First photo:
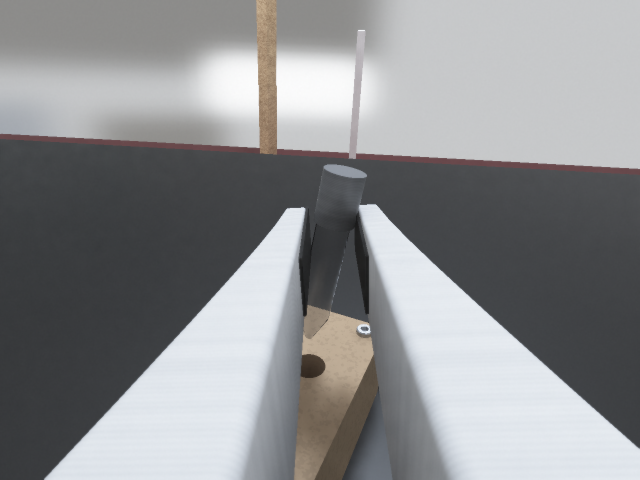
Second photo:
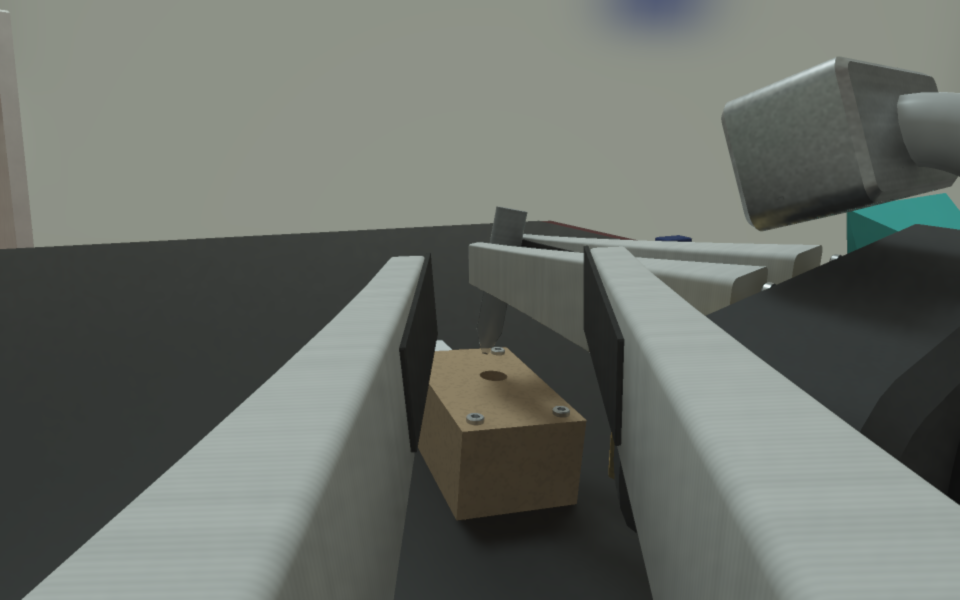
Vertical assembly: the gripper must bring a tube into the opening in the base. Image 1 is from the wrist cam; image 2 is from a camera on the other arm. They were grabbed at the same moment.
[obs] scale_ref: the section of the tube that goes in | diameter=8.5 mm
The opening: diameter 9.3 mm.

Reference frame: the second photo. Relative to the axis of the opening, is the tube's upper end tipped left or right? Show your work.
Lower end at (485, 353)
30 mm back along its center line: (501, 264)
If it were straight, that would be at (491, 265)
The difference has a component of 10.0 px right
At about 3.1 px/mm, that's 10.0 / 3.1 = 3.2 mm
Its upper end leans asin(3.2 / 30) = 6° that way, so its lower end points left
So: right
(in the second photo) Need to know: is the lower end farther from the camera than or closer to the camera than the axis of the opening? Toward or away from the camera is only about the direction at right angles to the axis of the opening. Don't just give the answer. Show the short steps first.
The second photo: lower end at (485, 353), opening at (493, 375)
The first photo: lower end at (308, 336), opening at (308, 365)
Let g be the gap along the axis, d the offset away from the second photo's camera, and s the offset to the right in the second photo
s ≈ -3.4 mm
In the second photo it looks 7.1 mm out along the axis: 0.93 g + 0.36 d = 7.1
In the first photo it looks -0.3 mm across the axis (right is positive): 0.72 d + 0.7 s = -0.3
Solving: g = 6.5 mm, d = 2.9 mm
So: farther
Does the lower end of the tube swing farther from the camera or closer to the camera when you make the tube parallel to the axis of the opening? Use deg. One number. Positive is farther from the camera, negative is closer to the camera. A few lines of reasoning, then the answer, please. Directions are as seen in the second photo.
Lower end at (485, 353)
30 mm back along its center line: (501, 264)
If it were straight, that would be at (491, 265)
The difference has a component of 2.0 px farther from the camera
At about 0.64 px/mm, that's 2.0 / 0.64 = 3.1 mm
Its upper end leans asin(3.1 / 30) = 6° that way, so its lower end points closer to the camera
So: 6
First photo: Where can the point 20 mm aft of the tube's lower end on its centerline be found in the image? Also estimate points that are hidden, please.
(322, 275)
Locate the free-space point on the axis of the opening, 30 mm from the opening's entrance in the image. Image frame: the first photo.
(312, 271)
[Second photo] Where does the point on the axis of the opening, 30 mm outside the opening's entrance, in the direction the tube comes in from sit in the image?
(500, 287)
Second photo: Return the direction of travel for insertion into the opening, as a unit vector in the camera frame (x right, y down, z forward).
[-0.07, 0.96, 0.26]
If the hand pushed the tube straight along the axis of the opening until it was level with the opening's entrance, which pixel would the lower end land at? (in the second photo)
(483, 371)
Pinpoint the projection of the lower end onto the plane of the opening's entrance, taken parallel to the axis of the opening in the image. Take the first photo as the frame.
(308, 354)
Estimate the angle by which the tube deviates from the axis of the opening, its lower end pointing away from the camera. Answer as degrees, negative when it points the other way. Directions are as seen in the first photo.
0
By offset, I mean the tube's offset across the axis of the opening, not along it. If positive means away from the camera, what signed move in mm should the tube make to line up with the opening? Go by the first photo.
-4.4 mm
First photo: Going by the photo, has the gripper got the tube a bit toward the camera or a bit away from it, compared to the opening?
A bit away from the camera, 4.4 mm.
